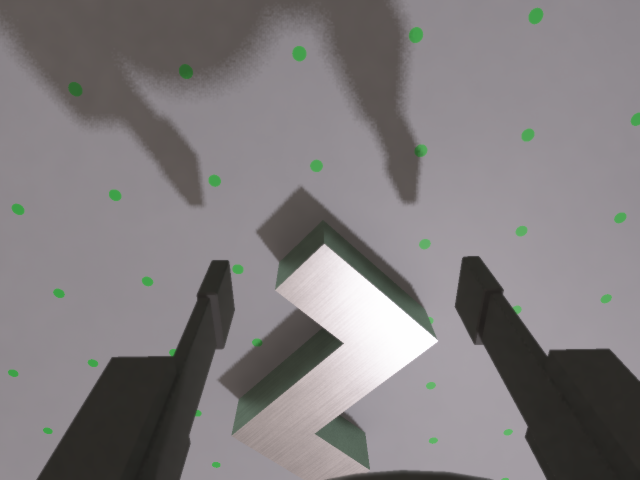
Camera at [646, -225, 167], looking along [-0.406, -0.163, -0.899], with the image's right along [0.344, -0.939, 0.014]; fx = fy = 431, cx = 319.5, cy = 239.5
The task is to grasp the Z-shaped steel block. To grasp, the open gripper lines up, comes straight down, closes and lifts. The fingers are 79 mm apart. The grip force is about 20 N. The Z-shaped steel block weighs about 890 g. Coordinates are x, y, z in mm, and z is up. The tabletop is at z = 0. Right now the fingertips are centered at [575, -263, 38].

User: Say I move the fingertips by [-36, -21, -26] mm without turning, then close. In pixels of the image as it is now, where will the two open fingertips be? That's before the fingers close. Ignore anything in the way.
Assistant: [267, 331] and [444, 329]

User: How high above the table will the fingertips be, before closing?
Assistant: 11 mm

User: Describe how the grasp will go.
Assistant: It's held firmly, and lifts cleanly.
